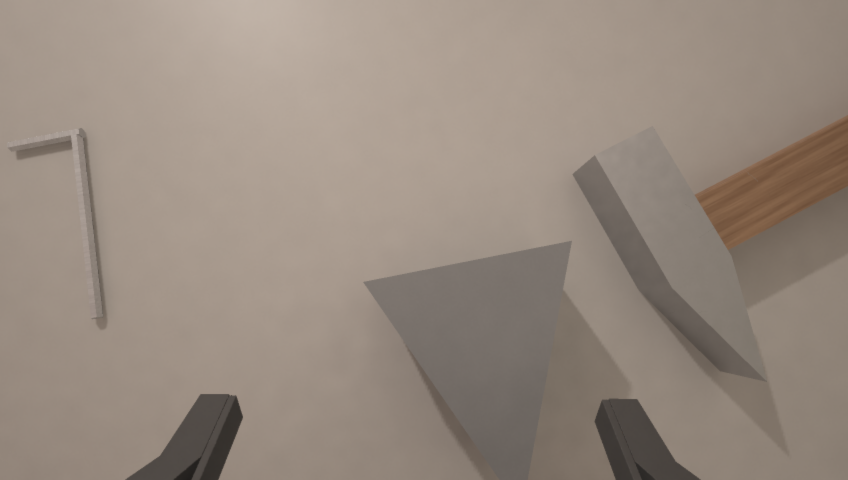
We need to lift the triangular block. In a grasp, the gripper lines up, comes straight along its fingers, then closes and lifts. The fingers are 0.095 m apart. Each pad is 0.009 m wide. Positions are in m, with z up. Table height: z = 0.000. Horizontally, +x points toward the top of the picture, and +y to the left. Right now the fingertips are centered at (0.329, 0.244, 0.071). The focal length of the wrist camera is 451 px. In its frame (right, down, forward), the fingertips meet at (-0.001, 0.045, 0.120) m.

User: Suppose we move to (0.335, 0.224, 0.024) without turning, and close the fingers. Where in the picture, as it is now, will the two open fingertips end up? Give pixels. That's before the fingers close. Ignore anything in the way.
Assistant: (345, 362) and (601, 365)

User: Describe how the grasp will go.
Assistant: It's held firmly, and lifts cleanly.

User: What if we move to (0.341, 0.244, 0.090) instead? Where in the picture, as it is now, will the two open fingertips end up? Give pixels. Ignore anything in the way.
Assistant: (209, 368) and (628, 374)

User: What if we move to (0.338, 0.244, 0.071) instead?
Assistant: (244, 371) and (598, 375)

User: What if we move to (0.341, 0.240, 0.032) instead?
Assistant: (297, 346) and (564, 349)

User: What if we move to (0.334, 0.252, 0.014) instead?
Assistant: (278, 360) and (520, 363)
